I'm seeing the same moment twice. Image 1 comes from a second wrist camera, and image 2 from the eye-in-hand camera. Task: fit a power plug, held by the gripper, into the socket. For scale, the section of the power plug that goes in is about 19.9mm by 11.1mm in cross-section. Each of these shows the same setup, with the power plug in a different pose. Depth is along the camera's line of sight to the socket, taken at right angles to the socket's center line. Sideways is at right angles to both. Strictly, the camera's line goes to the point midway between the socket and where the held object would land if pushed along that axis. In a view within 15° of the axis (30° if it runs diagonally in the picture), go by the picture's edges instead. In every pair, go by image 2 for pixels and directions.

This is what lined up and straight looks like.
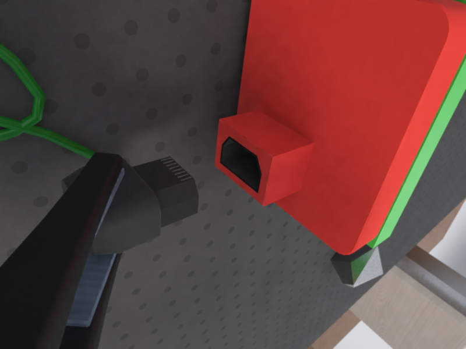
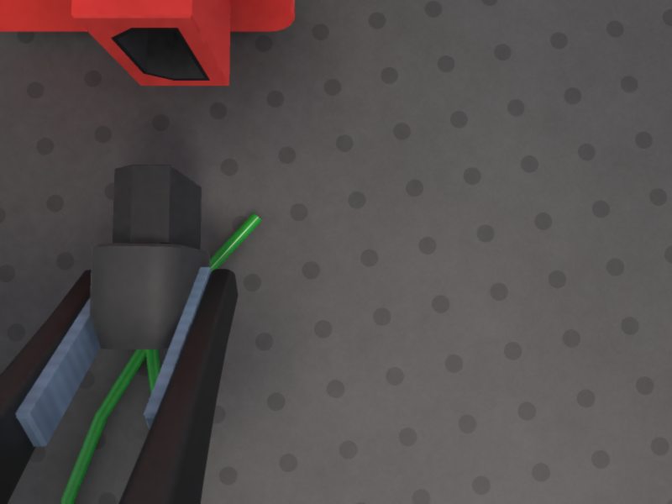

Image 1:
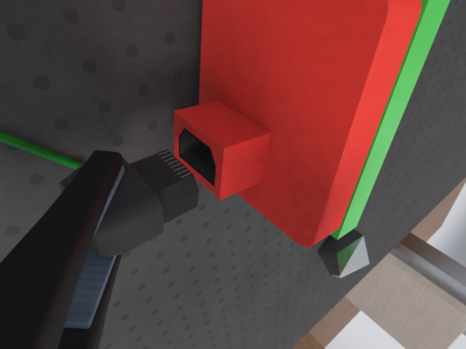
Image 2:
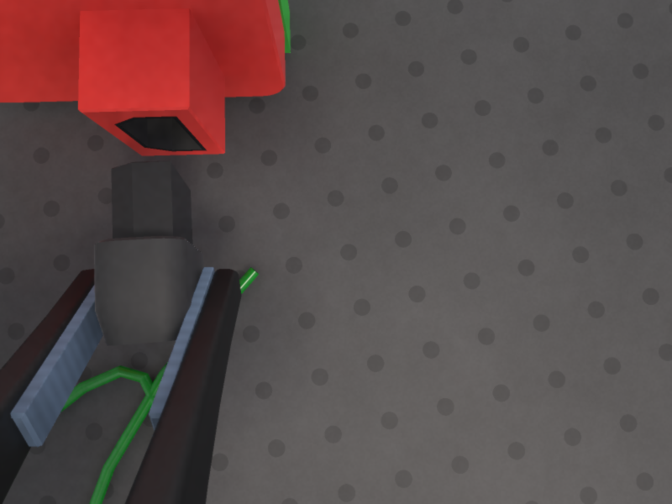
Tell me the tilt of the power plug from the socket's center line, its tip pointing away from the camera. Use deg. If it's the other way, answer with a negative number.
3
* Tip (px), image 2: (152, 177)
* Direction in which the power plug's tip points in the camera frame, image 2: [-0.08, -0.99, 0.13]

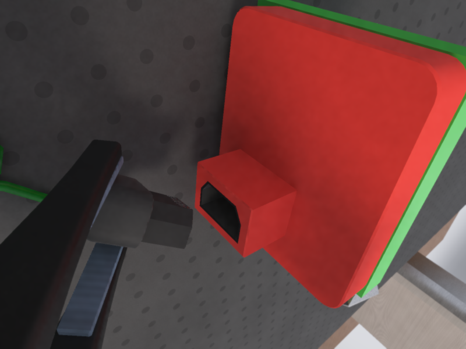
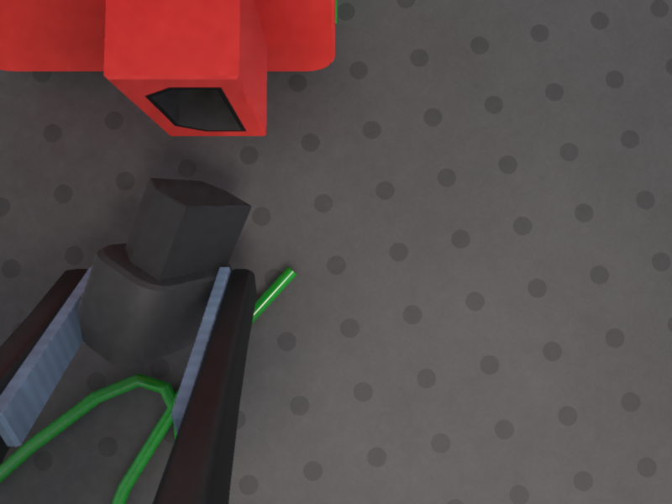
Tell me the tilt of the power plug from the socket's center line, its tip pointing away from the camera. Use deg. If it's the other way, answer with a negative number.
-26
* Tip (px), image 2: (199, 192)
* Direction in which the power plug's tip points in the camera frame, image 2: [0.42, -0.87, -0.26]

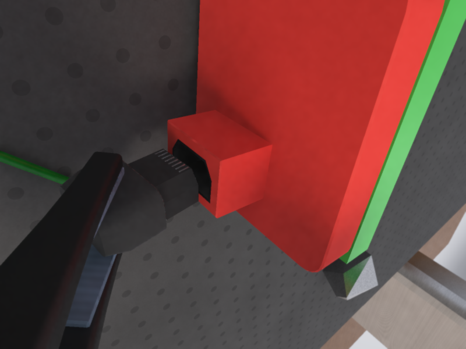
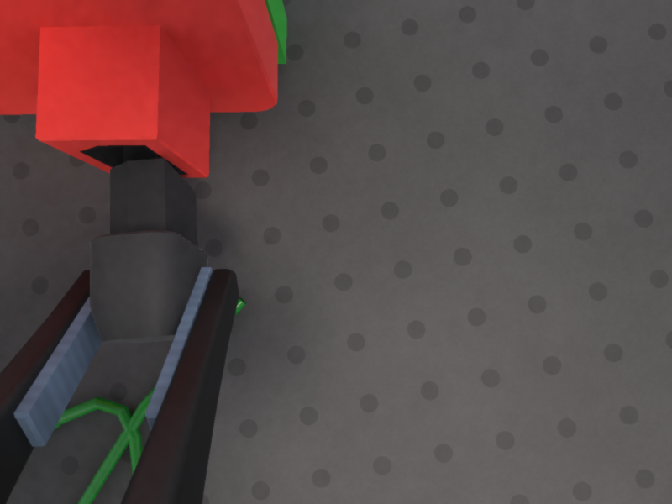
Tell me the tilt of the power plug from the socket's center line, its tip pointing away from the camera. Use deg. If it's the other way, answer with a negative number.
8
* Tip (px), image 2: (153, 178)
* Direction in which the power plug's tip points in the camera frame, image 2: [-0.09, -0.98, 0.19]
